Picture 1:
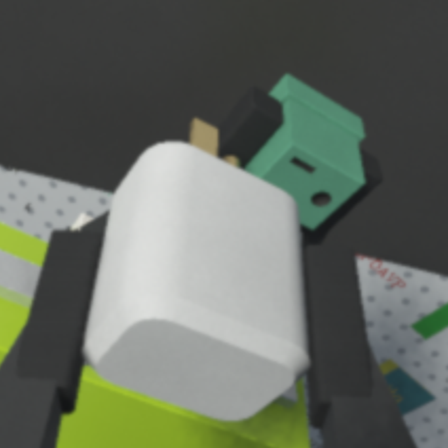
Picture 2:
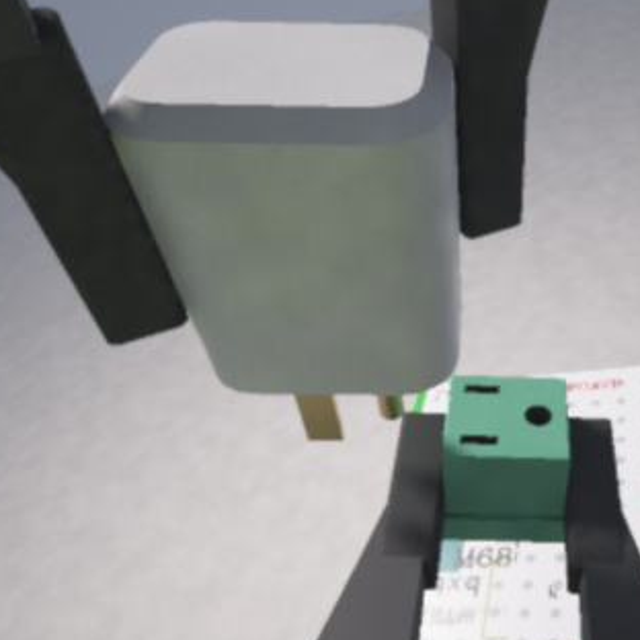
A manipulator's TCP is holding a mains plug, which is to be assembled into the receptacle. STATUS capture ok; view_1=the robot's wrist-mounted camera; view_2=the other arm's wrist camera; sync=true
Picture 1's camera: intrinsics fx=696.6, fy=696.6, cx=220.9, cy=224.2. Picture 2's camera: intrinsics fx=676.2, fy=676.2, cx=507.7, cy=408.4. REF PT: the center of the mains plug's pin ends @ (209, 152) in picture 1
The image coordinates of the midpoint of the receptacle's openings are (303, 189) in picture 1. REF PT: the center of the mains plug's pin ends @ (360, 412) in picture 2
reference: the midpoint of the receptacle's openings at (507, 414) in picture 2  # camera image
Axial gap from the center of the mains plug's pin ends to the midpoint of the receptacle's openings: 1.9 mm
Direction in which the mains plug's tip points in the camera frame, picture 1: [0.03, -0.71, 0.70]
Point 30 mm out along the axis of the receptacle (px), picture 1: (310, 278)
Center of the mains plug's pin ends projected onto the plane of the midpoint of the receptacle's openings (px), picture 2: (362, 418)
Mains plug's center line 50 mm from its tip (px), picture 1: (199, 317)
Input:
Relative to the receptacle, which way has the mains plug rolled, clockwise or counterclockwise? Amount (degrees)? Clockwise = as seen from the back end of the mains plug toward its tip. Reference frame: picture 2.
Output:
Counterclockwise, 2°
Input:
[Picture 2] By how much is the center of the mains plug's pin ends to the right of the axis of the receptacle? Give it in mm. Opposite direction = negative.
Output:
-27.3
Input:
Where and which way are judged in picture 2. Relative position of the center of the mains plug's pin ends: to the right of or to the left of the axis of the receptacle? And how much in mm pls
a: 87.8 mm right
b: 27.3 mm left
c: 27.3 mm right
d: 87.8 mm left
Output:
b
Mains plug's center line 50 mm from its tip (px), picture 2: (306, 161)
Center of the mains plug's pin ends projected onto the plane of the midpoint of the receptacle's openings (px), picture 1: (209, 147)
